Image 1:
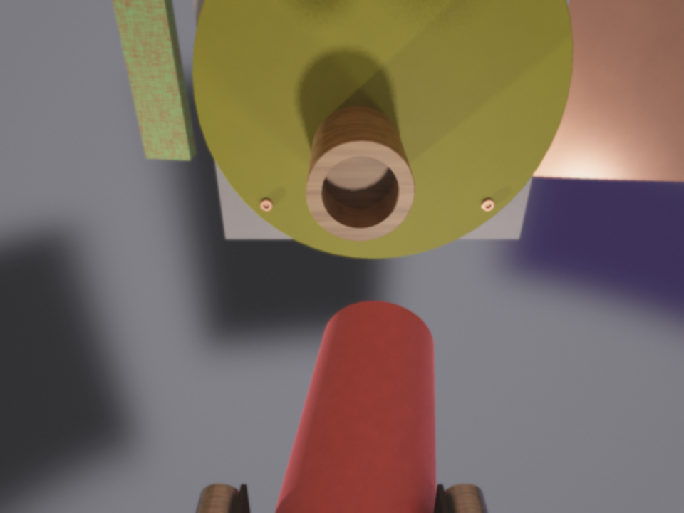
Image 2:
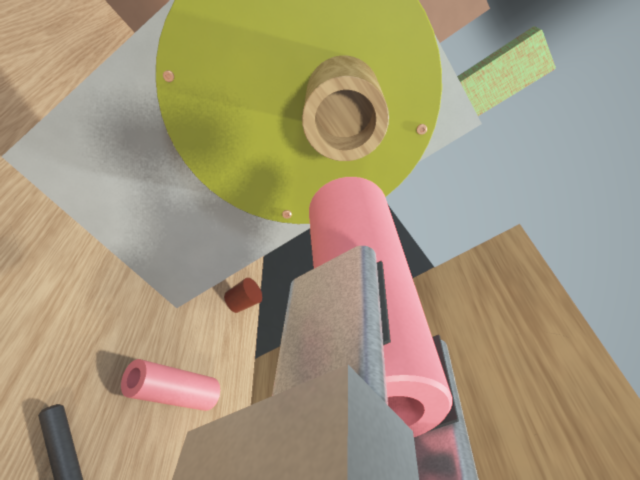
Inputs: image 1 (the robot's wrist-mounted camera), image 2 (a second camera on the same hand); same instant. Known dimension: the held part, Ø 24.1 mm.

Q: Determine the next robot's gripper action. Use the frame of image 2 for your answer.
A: Swing the held part's tail end 4° left and 7° to the near side, pivoting on its tip. Move the held part 2.1 mm right. Then push it straight in.
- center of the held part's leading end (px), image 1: (377,345)
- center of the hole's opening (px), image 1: (360,193)
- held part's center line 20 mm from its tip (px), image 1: (368,418)
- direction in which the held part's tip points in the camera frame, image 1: [0.15, -0.51, 0.85]
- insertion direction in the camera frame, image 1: [0.00, -0.51, 0.86]
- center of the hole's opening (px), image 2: (345,121)
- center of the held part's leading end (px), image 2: (347,210)
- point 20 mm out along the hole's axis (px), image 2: (347,135)
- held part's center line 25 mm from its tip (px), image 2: (359,265)
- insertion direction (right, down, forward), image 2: [0.02, -0.54, 0.84]
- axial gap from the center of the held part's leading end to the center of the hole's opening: 86.0 mm
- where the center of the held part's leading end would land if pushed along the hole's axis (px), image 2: (341,121)
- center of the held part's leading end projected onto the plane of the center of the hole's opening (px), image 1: (363,189)
